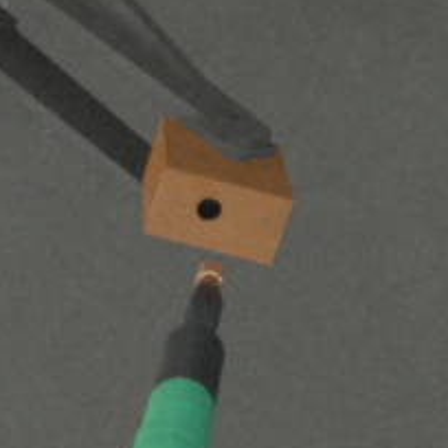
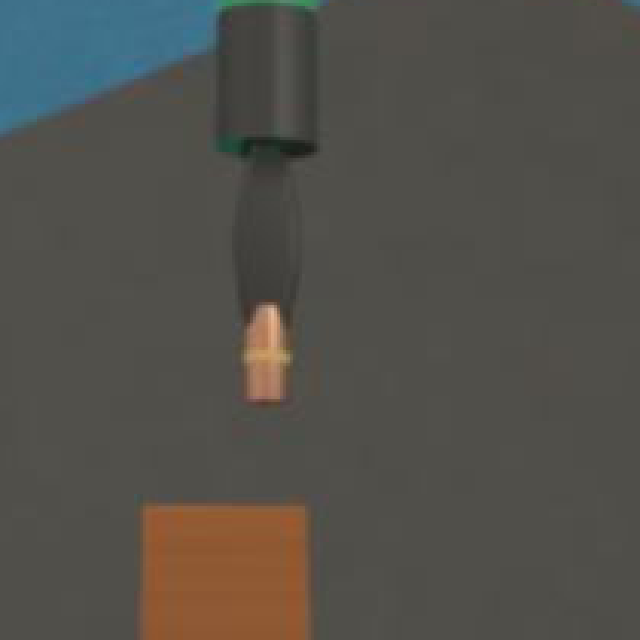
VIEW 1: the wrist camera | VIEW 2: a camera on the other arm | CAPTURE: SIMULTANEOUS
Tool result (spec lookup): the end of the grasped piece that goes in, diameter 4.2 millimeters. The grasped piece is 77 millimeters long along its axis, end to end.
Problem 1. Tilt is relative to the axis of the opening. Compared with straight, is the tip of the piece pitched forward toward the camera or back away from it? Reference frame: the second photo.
The tip is pitched back away from the camera.
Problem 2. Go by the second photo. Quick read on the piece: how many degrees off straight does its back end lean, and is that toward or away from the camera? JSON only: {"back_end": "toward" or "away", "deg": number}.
{"back_end": "toward", "deg": 10}
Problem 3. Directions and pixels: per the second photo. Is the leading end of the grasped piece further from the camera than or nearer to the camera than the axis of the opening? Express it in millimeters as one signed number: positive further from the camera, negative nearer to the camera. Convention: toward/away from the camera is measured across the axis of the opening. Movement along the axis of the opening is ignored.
1.3
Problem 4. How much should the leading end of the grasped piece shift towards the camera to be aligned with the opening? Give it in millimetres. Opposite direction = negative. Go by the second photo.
1.3
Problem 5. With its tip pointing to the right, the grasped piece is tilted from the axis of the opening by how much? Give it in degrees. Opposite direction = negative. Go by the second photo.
-1
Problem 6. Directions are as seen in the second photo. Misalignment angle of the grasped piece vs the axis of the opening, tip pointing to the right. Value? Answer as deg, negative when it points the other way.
-1
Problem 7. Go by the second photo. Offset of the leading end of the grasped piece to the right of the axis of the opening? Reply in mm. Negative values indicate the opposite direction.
4.8
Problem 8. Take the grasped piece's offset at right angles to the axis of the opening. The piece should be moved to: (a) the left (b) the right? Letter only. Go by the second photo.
a
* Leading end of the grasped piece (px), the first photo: (211, 271)
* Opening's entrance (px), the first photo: (208, 209)
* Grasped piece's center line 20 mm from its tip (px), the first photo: (196, 339)
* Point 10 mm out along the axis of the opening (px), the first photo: (212, 239)
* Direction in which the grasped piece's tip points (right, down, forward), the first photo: [0.19, -0.27, 0.94]
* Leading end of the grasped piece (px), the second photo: (266, 402)
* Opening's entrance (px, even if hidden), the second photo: (214, 533)
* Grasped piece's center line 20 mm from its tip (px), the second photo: (266, 185)
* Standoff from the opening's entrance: 11.7 mm
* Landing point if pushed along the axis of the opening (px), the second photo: (269, 537)
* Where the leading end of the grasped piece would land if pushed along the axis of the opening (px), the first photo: (207, 234)
